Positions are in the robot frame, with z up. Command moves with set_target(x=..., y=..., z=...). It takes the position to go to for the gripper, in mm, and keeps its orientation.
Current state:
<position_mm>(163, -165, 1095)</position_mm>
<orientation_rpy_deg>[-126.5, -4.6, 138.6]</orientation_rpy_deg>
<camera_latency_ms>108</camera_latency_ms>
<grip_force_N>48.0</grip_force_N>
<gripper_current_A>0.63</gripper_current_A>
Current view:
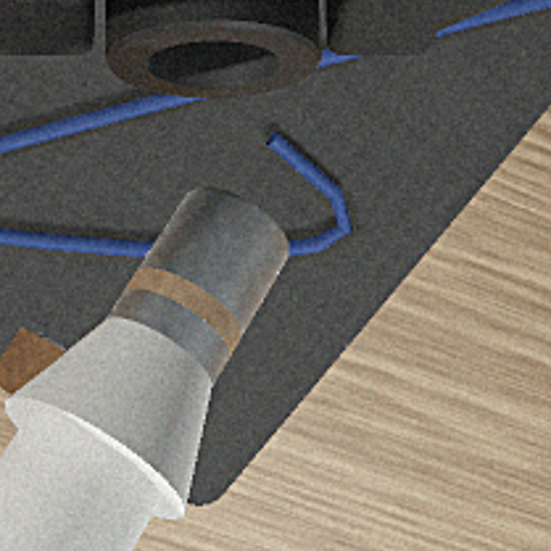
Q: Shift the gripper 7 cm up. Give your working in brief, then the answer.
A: Now at (163, -165, 1095)
Move by (0, 0, 70)
x: 163 + 0 = 163
y: -165 + 0 = -165
z: 1095 + 70 = 1165
Answer: set_target(x=163, y=-165, z=1165)

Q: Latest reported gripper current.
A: 0.63 A
